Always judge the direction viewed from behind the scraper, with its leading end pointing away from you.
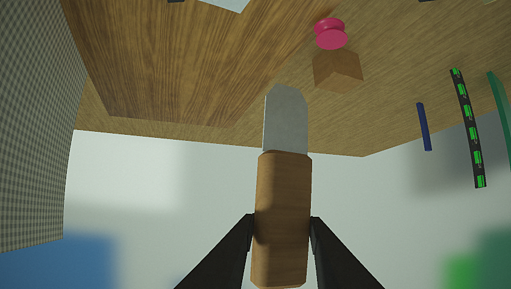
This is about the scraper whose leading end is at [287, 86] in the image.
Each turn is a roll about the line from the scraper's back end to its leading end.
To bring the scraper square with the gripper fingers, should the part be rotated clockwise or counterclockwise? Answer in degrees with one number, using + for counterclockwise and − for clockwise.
24
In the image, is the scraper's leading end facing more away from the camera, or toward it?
away
